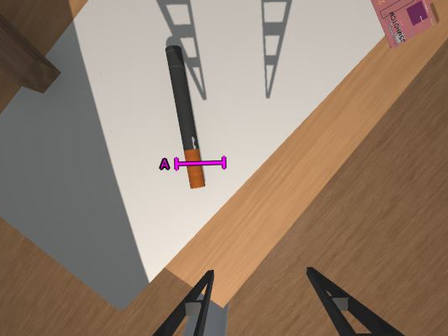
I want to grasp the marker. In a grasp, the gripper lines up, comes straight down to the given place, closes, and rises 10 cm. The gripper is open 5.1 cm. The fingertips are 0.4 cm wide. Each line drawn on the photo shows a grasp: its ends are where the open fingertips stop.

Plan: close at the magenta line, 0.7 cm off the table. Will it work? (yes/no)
yes
